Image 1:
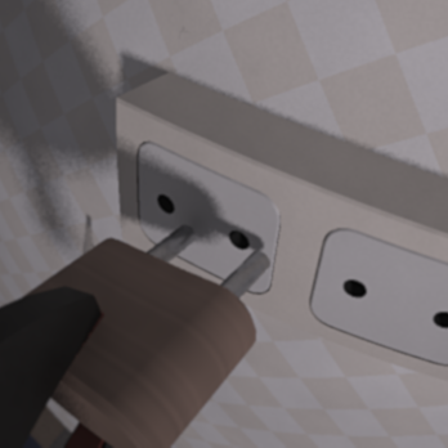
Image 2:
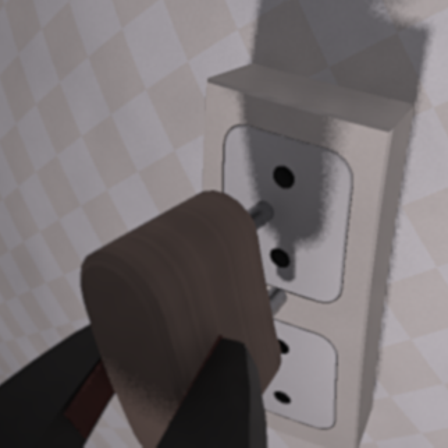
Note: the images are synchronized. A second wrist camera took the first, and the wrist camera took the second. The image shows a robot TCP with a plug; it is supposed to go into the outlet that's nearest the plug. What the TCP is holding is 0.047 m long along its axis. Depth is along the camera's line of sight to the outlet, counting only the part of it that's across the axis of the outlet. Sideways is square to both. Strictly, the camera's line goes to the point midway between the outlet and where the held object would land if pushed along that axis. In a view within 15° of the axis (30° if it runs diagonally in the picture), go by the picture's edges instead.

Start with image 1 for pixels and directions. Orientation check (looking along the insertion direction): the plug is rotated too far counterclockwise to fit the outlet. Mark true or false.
True
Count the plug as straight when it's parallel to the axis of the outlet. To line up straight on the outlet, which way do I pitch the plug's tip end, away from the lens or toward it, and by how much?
Away from the lens, 2°
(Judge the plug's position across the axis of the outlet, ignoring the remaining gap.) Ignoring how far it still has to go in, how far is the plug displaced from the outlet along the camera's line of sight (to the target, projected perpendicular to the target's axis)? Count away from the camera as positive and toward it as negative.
-3 mm
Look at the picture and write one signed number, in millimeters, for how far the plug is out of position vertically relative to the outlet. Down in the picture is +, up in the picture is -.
+7 mm
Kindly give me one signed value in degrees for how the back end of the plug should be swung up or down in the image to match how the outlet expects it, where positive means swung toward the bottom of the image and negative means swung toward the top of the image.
+5°
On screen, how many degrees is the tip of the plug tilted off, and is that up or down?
5°, down
